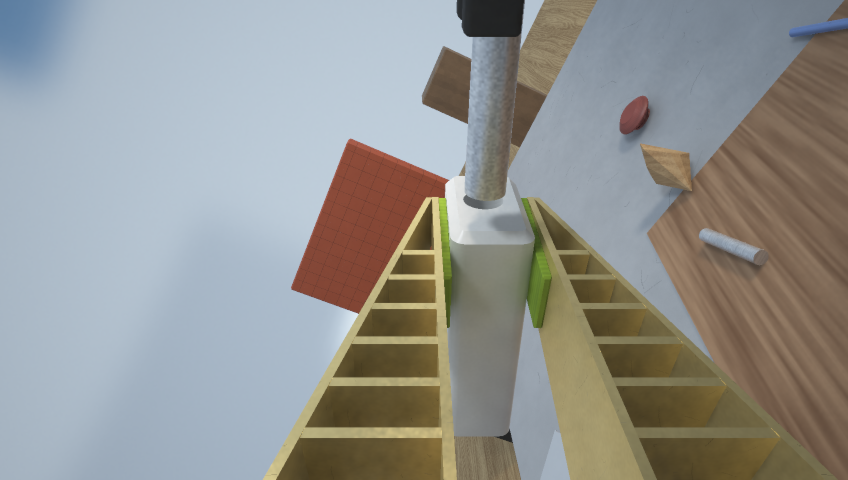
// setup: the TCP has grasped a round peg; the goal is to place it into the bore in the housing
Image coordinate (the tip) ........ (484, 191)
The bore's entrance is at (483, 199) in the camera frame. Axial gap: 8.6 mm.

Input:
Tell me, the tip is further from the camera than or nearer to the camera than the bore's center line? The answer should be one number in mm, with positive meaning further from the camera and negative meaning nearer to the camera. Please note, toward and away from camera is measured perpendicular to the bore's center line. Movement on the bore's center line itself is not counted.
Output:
-13
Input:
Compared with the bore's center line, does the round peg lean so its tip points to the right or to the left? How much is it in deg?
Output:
0.3° left
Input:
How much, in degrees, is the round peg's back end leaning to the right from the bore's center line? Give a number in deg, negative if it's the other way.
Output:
0.3
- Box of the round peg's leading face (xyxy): [464, 182, 505, 200]
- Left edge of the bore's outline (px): (463, 198)
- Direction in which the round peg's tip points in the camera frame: [-0.01, 0.85, 0.52]
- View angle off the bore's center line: 63.2°
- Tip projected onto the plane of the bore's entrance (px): (482, 224)
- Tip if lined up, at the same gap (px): (485, 168)
